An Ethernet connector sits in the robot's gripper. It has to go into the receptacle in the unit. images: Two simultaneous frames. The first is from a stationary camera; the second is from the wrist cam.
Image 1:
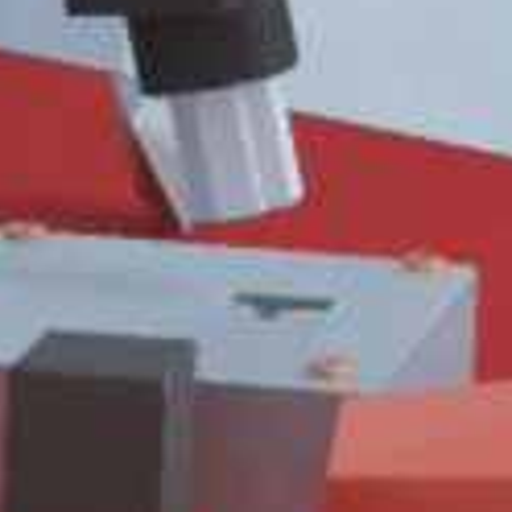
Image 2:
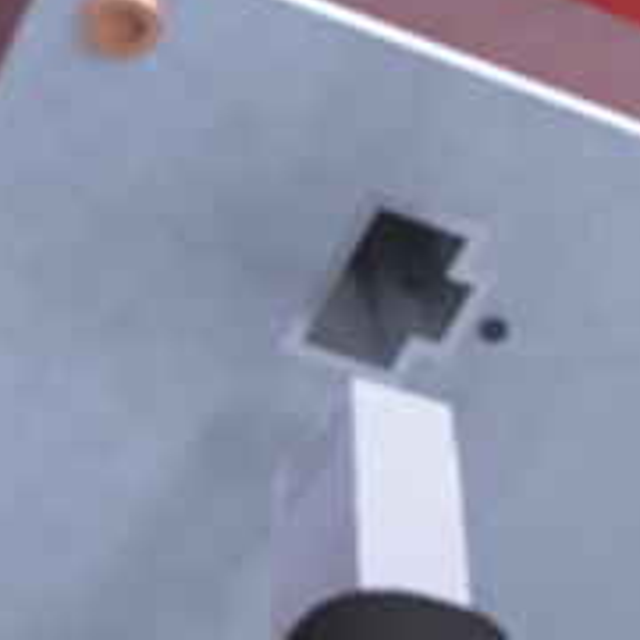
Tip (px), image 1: [248, 209]
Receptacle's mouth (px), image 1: [281, 302]
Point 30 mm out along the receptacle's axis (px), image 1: [292, 41]
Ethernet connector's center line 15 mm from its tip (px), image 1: [221, 80]
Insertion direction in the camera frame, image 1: [-0.05, 0.99, 0.16]
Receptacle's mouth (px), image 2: [384, 290]
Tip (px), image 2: [359, 440]
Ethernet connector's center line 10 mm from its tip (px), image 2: [364, 590]
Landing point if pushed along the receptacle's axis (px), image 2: [339, 335]
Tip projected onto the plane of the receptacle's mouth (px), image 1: [245, 297]
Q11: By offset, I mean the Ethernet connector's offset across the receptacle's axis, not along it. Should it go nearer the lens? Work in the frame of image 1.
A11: Yes
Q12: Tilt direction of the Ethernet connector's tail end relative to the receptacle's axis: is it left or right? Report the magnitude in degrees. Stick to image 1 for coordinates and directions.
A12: 14.3° left
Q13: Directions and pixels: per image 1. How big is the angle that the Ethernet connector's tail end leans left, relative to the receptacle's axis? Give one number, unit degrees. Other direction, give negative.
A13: 14.3
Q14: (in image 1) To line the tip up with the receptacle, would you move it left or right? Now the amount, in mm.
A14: 4.1 mm right
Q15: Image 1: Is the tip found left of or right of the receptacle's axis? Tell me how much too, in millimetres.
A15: 4.1 mm left
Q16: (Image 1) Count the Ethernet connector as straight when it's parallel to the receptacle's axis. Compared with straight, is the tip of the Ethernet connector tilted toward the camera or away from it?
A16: The tip is tilted 1.9° toward the camera.
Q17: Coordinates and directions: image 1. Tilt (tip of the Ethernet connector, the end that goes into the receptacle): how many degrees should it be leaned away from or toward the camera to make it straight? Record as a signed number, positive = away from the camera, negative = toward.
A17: 1.9°
